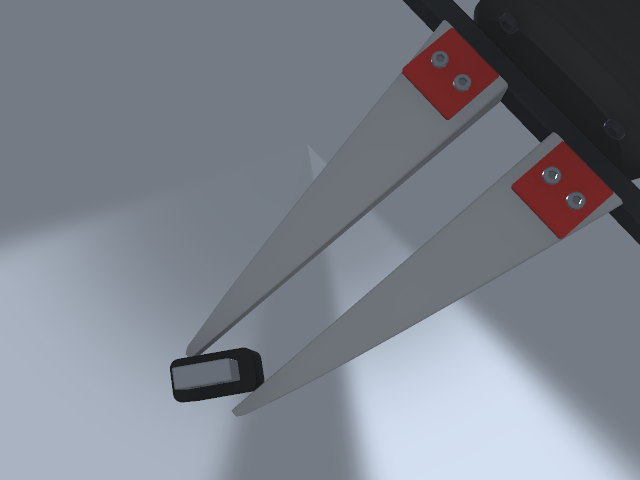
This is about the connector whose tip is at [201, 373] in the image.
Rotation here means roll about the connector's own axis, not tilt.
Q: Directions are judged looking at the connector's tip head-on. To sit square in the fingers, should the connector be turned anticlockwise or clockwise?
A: anticlockwise
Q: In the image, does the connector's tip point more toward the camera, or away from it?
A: toward
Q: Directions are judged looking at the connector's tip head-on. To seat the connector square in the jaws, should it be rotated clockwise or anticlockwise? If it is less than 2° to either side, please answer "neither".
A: anticlockwise
